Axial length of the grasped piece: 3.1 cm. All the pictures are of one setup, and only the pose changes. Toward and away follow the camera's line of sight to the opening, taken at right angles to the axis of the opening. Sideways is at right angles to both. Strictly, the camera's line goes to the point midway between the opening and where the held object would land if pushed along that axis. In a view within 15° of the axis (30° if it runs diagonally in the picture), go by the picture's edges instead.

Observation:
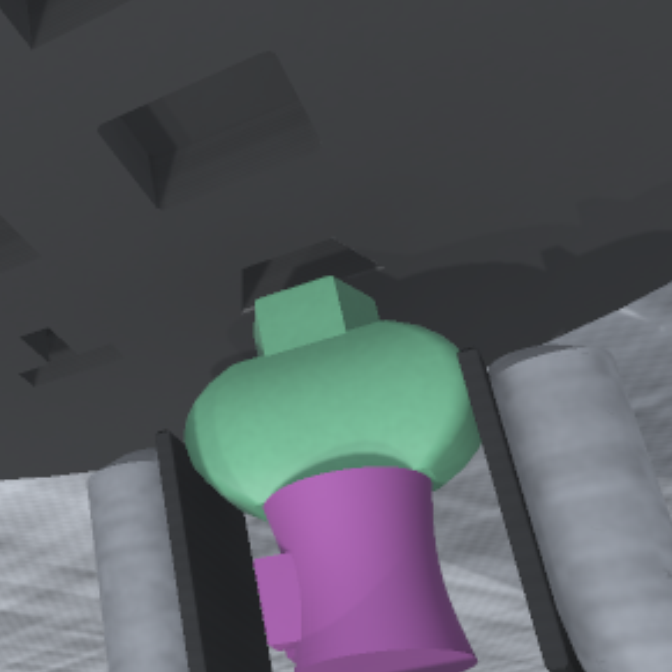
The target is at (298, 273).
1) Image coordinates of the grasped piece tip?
(302, 301)
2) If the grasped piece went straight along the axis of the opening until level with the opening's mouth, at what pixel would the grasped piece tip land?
(296, 273)
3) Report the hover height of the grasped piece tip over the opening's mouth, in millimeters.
2.8 mm

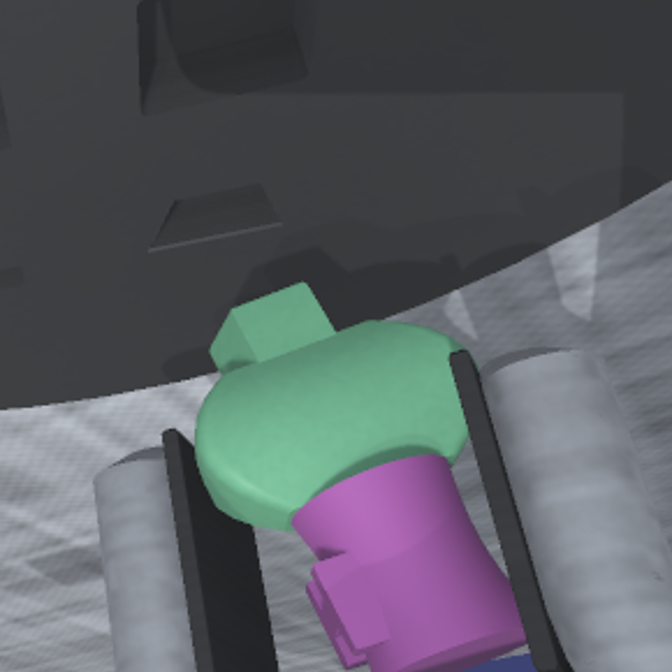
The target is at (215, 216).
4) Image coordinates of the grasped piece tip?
(265, 311)
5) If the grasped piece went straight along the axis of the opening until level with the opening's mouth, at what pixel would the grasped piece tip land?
(238, 211)
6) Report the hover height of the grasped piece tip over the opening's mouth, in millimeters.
10.4 mm

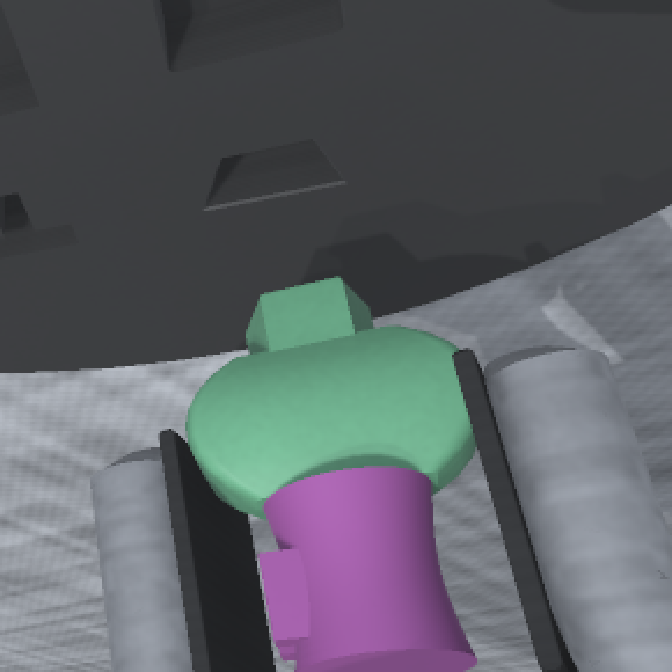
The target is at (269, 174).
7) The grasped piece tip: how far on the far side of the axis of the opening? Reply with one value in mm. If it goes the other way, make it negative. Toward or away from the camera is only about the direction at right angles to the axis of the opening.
2.9
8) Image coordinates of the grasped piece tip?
(302, 301)
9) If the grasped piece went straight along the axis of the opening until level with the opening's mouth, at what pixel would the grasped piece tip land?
(287, 190)
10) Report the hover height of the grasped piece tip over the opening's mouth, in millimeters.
11.3 mm

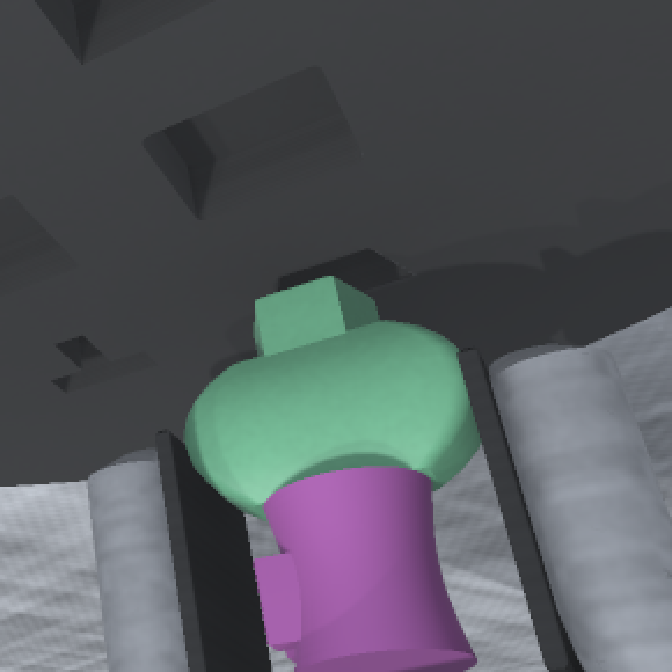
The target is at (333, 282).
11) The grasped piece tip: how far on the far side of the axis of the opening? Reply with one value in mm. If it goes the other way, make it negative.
-2.8
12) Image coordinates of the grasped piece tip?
(302, 301)
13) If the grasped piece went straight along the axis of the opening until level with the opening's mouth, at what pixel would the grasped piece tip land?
(296, 274)
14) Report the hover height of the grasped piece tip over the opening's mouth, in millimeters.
2.7 mm

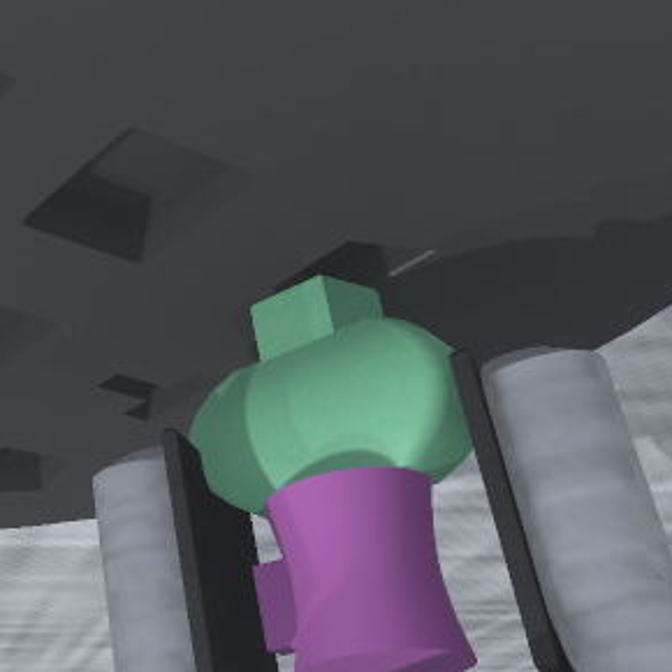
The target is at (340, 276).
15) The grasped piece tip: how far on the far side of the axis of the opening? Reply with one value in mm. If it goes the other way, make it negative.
2.2
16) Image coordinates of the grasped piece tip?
(302, 301)
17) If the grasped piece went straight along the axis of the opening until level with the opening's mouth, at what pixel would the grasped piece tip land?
(301, 299)
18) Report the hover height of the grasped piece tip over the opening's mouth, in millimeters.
0.1 mm

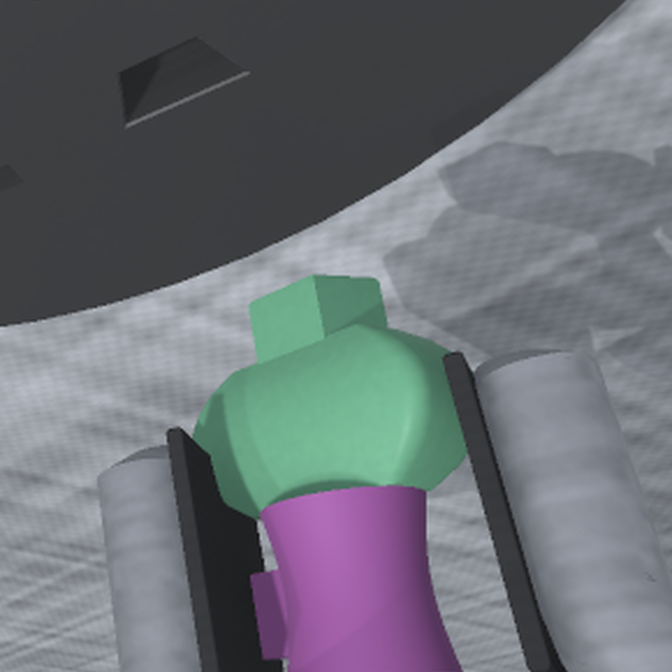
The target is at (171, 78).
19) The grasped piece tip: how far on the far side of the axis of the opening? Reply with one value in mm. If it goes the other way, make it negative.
3.9
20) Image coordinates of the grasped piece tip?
(301, 294)
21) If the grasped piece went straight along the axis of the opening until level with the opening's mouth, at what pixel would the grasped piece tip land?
(257, 84)
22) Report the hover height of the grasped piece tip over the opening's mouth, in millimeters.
22.9 mm

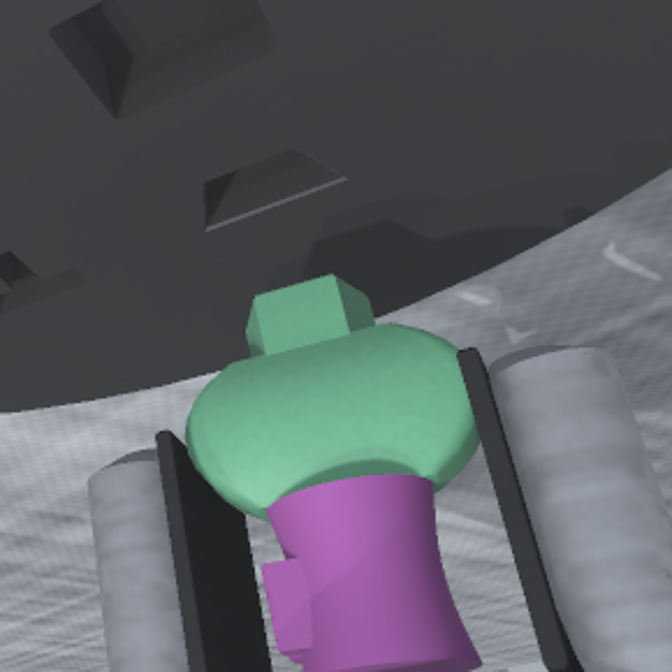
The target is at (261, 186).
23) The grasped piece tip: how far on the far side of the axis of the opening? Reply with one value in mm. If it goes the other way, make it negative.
4.5
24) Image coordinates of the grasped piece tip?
(298, 298)
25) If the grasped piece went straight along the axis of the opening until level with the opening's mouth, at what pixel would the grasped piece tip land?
(278, 211)
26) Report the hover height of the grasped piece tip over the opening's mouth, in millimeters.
8.6 mm

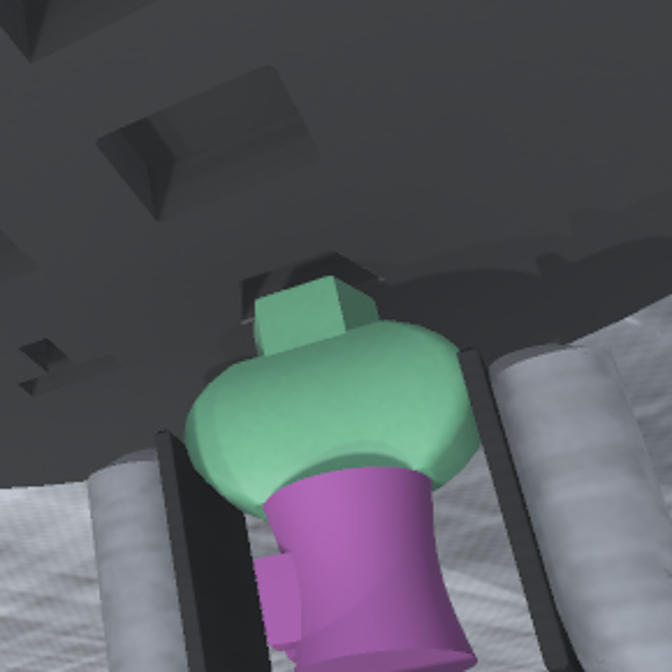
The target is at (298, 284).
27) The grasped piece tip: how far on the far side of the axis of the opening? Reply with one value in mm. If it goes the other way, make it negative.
0.0
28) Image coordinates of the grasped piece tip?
(302, 301)
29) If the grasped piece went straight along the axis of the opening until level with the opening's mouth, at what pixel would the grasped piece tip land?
(298, 284)
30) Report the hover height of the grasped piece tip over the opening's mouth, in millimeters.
1.6 mm
